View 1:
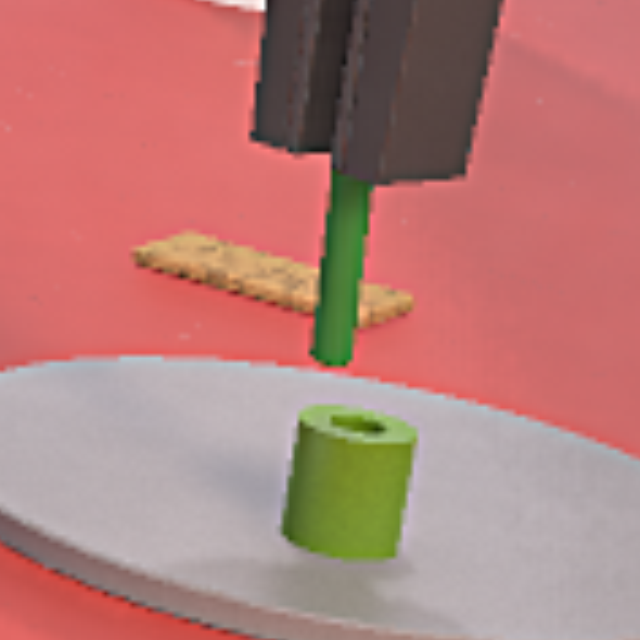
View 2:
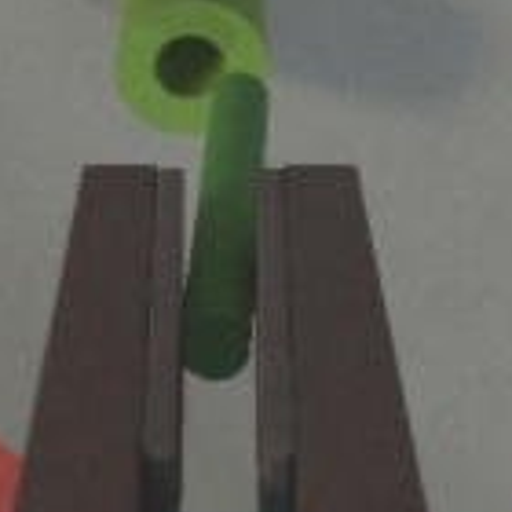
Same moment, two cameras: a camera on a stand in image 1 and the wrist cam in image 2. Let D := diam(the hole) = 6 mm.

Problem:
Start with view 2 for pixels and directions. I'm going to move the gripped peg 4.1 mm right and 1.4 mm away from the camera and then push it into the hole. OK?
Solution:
No. That move goes the wrong way. Tilt the gripped peg's rear end 3° right and 7° away from the camera, pivoting on its tip. Shift the gripped peg 4.1 mm left and 1.4 mm away from the camera. Then guide it straight in.
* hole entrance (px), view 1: [358, 424]
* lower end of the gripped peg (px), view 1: [330, 359]
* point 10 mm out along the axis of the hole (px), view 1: [372, 337]
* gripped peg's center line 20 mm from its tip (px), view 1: [350, 191]
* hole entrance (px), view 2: [190, 68]
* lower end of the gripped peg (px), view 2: [240, 96]
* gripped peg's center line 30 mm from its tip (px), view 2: [218, 303]
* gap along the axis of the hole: 6.3 mm
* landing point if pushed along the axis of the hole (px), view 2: [239, 53]
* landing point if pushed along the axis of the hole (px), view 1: [321, 413]
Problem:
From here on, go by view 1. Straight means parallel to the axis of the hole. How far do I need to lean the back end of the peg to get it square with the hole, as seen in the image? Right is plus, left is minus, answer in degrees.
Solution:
2°
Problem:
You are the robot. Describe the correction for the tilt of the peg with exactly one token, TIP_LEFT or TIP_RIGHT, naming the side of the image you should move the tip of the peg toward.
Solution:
TIP_LEFT
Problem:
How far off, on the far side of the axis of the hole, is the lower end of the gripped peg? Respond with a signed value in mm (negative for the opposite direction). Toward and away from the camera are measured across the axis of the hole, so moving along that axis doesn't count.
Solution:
1.6
